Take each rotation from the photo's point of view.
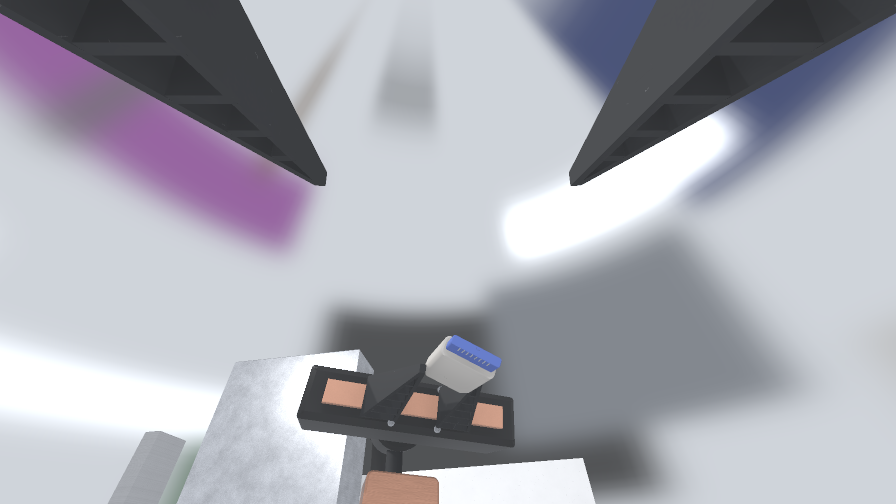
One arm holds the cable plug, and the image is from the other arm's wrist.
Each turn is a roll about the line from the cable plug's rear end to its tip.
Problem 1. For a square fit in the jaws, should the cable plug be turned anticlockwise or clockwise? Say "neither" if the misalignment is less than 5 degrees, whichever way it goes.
Anticlockwise
